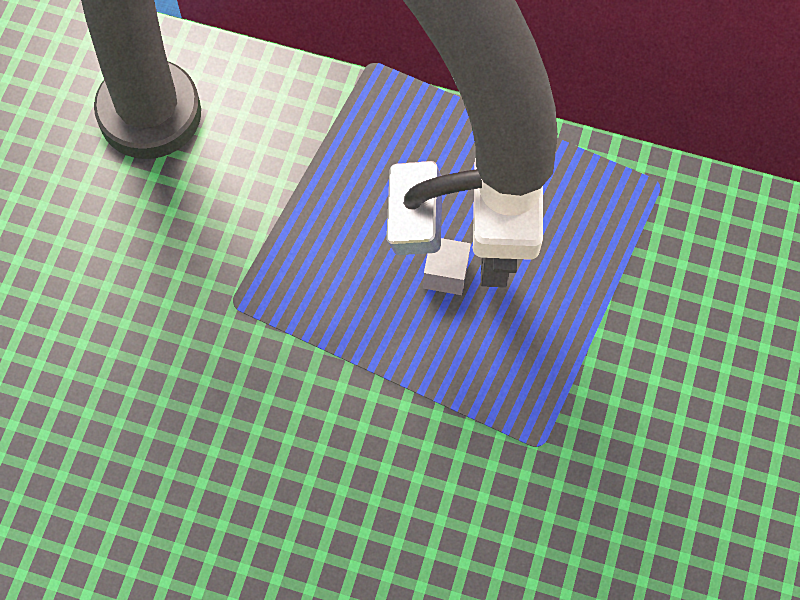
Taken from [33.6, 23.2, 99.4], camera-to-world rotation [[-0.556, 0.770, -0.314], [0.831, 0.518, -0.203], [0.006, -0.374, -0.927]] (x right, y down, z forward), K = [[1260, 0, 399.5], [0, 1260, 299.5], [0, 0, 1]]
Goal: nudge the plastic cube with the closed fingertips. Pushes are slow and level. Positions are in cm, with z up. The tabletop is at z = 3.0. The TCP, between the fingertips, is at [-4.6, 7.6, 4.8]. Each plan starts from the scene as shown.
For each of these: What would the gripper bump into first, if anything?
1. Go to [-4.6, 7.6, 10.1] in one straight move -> Nothing
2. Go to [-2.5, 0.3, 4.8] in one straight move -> The plastic cube
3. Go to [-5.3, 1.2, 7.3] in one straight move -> The plastic cube
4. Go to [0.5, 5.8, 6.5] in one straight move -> The plastic cube
